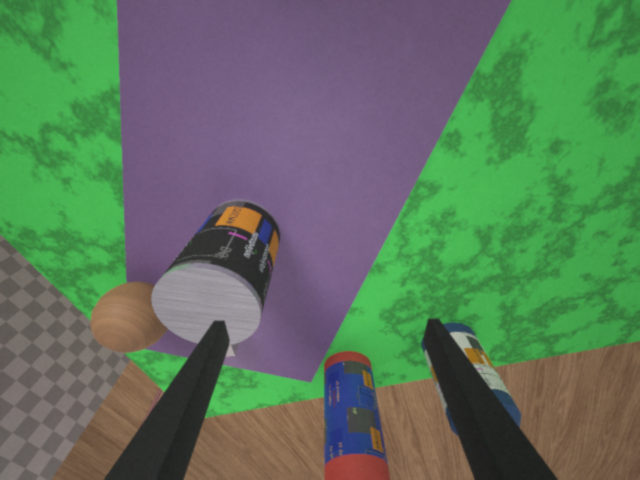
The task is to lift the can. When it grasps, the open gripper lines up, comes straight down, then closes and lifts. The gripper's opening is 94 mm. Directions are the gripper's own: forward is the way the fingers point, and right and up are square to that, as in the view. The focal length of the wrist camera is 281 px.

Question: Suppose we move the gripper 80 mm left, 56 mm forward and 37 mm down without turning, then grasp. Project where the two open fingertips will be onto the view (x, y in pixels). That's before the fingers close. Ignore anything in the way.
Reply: [149, 306] and [279, 304]

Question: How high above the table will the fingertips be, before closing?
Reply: 103 mm

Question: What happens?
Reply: It's held firmly, and lifts cleanly.

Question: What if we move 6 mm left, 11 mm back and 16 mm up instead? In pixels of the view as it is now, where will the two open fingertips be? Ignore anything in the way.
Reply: [197, 323] and [425, 321]

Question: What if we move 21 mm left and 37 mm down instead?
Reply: [202, 377] and [375, 376]

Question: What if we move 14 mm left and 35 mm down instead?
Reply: [212, 375] and [387, 374]

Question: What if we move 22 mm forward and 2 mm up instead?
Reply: [238, 295] and [413, 294]
